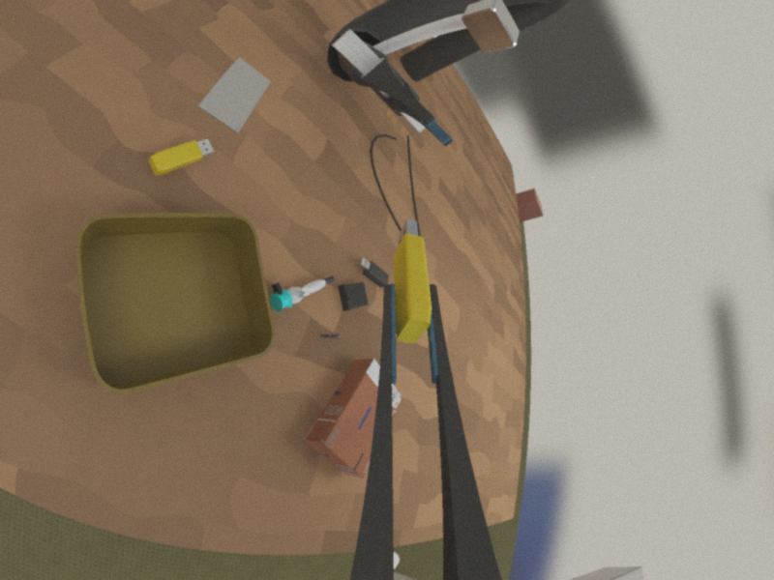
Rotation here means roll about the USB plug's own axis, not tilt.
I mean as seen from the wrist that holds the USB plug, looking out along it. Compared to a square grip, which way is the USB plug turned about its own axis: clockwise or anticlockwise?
Clockwise
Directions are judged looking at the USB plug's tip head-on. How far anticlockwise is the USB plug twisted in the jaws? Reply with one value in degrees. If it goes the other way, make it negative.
18
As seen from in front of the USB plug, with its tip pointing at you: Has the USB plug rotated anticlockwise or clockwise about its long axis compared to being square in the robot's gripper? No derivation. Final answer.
Anticlockwise
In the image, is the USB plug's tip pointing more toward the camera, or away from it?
Away
